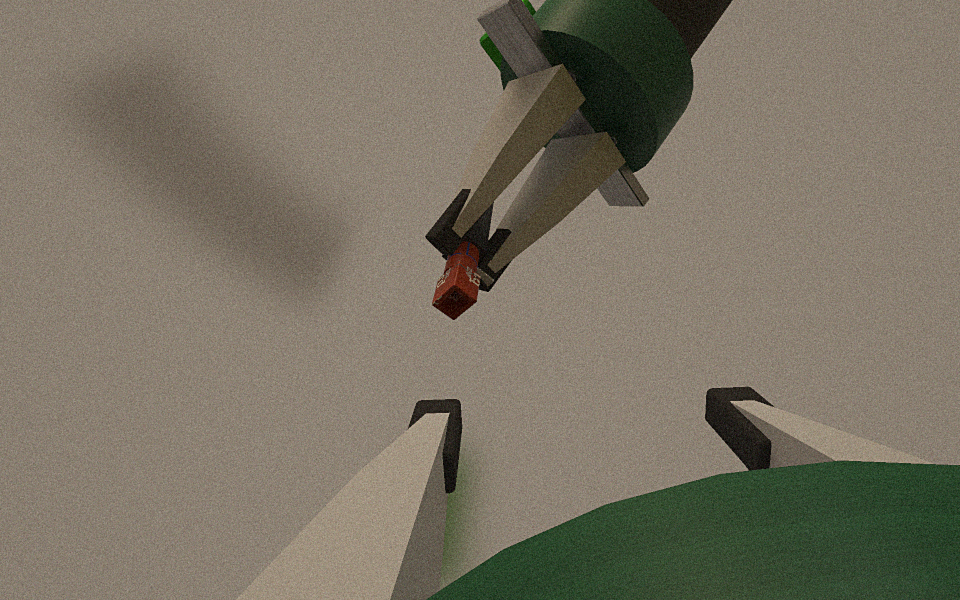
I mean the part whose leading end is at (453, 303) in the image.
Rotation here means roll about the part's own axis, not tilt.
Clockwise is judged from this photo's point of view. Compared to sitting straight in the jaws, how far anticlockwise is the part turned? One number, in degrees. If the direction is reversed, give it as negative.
11

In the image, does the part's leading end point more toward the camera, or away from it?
Toward

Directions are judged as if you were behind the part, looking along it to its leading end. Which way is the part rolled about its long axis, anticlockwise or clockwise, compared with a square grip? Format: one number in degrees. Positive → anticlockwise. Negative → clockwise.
-11

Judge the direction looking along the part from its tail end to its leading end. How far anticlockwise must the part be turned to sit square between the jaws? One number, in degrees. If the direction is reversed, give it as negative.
11
